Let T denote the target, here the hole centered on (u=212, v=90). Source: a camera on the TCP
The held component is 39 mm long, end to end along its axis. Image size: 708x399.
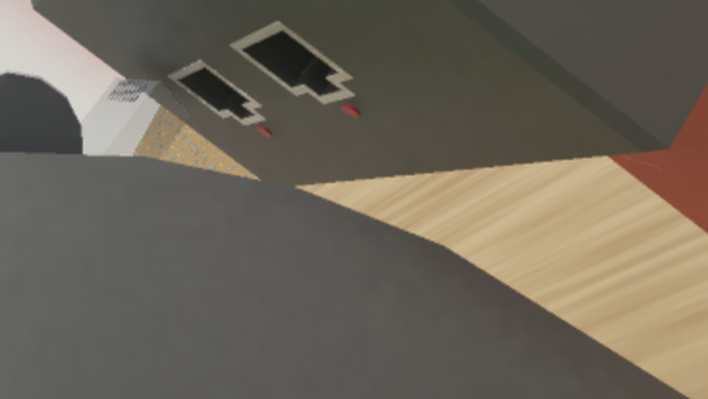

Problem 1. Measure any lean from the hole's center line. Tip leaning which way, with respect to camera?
Away from the camera.
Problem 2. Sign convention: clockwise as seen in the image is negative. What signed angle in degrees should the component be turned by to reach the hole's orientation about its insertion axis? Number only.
19
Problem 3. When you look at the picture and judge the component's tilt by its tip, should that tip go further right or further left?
The tip should go further left.
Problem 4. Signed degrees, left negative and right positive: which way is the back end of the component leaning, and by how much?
-3°
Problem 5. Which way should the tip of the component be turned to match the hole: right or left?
Left
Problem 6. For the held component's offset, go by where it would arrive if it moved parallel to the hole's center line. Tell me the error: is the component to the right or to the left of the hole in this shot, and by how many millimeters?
To the left, 6.1 millimeters
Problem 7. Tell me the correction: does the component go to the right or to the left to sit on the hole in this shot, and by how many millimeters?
To the right, 6.1 millimeters
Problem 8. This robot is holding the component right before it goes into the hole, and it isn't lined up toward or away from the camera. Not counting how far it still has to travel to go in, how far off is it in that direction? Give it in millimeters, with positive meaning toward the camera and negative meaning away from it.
-10.4 mm
